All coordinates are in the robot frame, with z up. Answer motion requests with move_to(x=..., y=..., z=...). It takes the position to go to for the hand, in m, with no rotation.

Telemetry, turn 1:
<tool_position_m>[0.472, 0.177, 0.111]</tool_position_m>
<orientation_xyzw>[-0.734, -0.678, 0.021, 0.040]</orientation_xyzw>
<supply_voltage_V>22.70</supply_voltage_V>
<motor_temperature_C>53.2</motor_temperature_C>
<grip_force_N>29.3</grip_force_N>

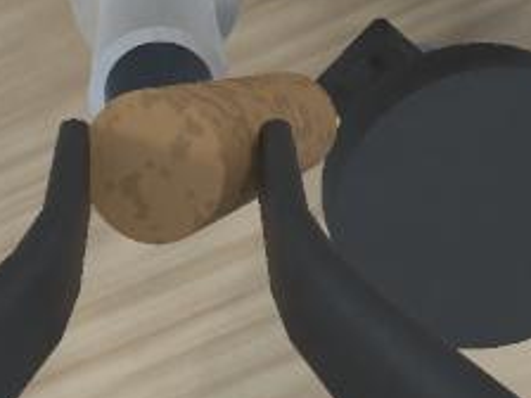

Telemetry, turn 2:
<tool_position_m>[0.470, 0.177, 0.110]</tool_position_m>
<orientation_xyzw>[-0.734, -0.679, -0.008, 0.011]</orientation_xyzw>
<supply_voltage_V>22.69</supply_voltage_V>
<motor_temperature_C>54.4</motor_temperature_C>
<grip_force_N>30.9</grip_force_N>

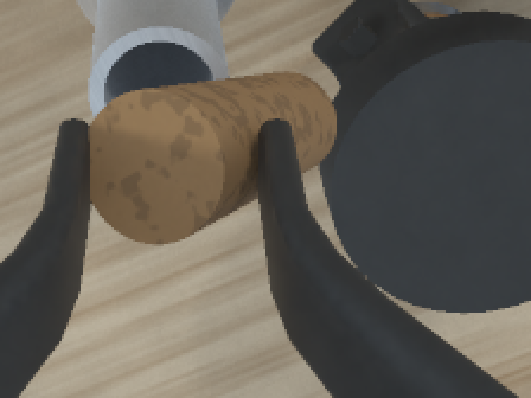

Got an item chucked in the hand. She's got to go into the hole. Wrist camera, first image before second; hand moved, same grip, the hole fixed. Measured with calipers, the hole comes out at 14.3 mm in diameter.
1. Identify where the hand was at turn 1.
[0.472, 0.177, 0.111]
